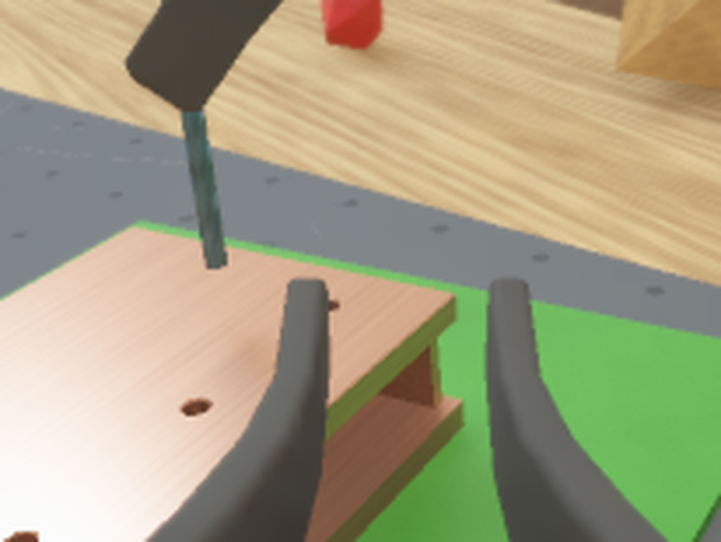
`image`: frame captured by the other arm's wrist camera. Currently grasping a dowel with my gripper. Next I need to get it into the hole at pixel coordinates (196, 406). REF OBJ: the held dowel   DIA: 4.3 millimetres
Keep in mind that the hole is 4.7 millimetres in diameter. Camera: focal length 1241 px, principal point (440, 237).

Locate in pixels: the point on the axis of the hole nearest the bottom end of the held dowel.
(186, 351)
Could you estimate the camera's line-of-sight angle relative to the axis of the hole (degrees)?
58.8 degrees
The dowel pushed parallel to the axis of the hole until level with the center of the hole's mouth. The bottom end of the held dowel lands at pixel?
(224, 313)
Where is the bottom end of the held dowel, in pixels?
(216, 264)
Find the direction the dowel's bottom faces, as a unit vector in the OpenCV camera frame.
[0.07, 0.90, 0.42]
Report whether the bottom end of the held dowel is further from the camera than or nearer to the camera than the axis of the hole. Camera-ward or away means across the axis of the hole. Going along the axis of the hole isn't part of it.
further
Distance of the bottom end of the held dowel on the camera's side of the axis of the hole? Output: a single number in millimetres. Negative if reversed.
-31.1
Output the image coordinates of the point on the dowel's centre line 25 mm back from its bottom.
(196, 137)
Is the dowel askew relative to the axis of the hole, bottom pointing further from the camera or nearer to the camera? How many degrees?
0.0 degrees
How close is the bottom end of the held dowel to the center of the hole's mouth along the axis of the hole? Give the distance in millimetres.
10.5 mm
